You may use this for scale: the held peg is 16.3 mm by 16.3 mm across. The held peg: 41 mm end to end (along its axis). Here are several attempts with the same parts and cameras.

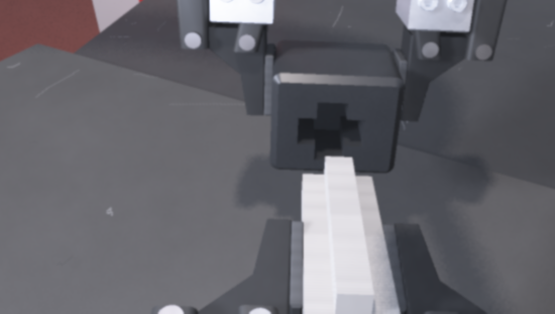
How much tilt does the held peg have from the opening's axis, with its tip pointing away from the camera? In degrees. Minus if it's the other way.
0
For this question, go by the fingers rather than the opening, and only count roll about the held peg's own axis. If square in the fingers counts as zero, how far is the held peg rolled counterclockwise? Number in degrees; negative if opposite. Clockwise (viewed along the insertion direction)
0
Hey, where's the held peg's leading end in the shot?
[336, 186]

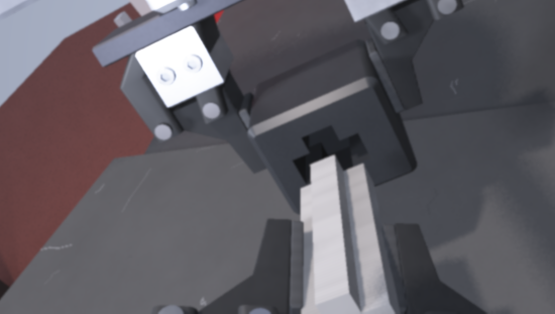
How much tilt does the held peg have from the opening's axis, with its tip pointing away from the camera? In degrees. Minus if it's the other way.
0
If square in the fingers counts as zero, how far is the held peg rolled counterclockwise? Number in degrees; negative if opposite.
+29
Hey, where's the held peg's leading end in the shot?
[336, 185]

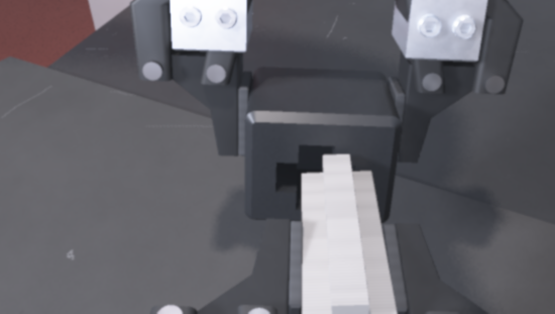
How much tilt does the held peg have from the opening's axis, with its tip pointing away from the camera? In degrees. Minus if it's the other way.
-4
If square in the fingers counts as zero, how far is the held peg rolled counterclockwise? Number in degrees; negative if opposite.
+5
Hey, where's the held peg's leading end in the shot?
[336, 182]

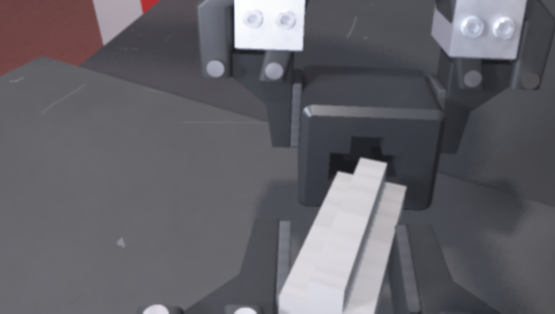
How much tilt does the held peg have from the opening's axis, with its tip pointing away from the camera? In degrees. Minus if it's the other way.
+5
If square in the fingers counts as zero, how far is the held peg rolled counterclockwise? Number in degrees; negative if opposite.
0
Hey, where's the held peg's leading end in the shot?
[370, 189]

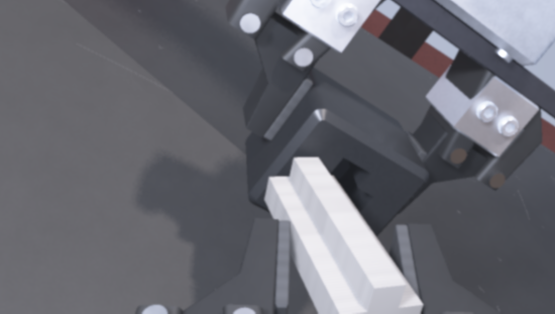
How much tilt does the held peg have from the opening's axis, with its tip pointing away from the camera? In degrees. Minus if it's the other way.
-3
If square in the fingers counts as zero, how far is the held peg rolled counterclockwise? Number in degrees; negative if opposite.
-9
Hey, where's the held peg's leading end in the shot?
[299, 187]

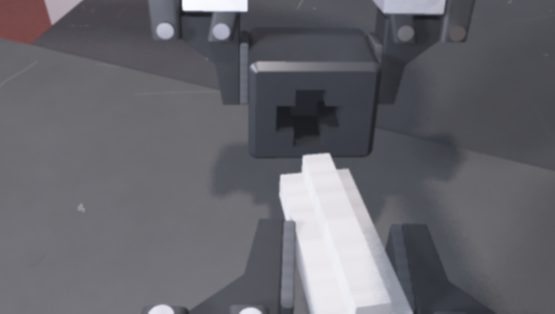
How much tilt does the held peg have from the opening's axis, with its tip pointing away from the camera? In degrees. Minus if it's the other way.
-4
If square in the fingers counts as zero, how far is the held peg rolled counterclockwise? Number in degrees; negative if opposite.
0
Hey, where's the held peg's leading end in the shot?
[314, 182]

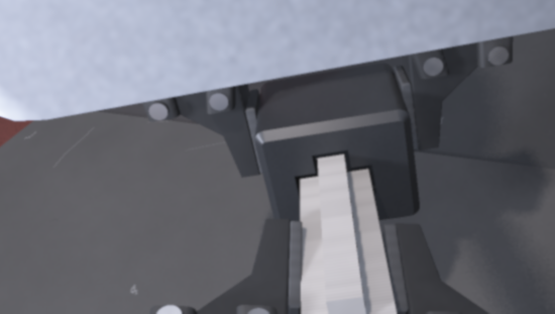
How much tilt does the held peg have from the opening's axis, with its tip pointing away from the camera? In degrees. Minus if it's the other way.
0
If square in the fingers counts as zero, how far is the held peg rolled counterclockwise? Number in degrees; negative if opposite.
+13
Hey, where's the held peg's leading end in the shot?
[336, 184]
